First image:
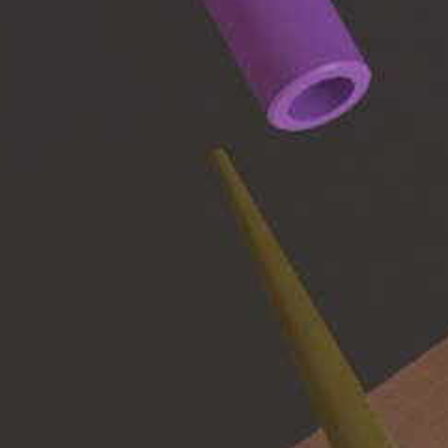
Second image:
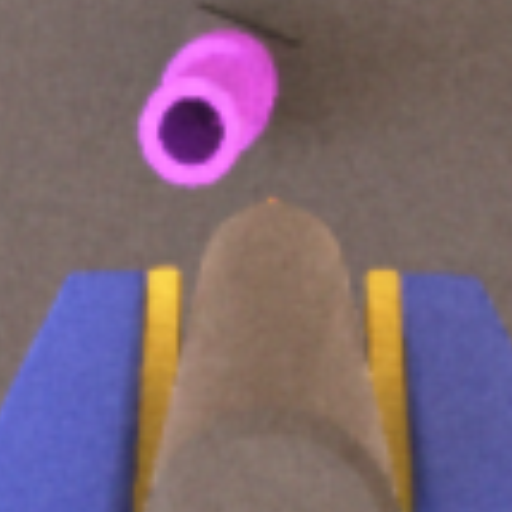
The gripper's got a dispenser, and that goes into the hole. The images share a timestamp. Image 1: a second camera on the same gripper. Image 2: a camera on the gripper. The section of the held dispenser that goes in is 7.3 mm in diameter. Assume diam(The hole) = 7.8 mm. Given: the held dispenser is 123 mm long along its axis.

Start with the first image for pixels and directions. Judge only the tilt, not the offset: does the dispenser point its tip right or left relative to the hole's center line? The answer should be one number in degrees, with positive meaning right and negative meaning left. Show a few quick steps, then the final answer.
Tip at [216, 152]
30 mm back along its center line: [341, 404]
If it were straight, that would be at [346, 400]
The difference has a component of 6.9 px left
At about 10.26 px/mm, that's 6.9 / 10.26 = 0.7 mm
Its tail end leans asin(0.7 / 30) = 1° that way, so its tip points right
=> 1
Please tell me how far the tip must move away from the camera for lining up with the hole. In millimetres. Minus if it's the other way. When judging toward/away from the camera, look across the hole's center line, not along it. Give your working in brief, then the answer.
Tip at [216, 152], hole at [321, 99]
Gap along the axis ≈ 1.0 mm
Pushed straight in, it lands at [212, 144]
Its miss has a component of 7.6 px toward the camera
Scale that way ≈ 4.3 px/mm
Offset = 7.6 / 4.3 = 1.8 mm
=> 1.8
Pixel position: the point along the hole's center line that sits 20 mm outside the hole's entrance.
[407, 255]
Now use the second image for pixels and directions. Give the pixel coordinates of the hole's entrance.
[191, 130]
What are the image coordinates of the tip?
[273, 204]
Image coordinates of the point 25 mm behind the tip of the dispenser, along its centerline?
[273, 238]
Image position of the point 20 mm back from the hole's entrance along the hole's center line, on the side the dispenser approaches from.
[177, 149]
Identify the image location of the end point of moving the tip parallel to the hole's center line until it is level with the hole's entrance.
[273, 203]
